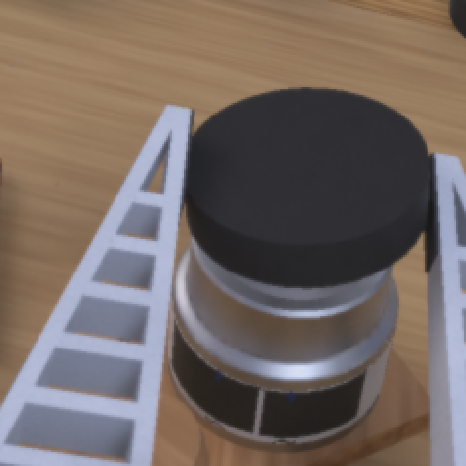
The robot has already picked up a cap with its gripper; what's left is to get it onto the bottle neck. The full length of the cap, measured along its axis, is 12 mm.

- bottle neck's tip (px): (294, 235)
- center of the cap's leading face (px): (306, 205)
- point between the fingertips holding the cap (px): (310, 143)
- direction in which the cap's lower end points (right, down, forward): [0.04, 0.79, 0.61]
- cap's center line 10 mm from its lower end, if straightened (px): (311, 172)
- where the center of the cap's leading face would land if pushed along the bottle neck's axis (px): (295, 276)
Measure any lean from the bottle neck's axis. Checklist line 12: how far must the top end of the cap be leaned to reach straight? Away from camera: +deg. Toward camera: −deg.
-4°
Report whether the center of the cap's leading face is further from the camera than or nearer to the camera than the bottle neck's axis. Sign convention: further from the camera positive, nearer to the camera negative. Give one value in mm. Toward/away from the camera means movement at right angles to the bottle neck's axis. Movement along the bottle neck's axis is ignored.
-12.7
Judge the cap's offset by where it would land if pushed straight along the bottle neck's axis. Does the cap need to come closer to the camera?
No.
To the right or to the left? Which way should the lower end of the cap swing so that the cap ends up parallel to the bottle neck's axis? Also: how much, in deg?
7° left
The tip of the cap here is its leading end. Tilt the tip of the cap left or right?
Left
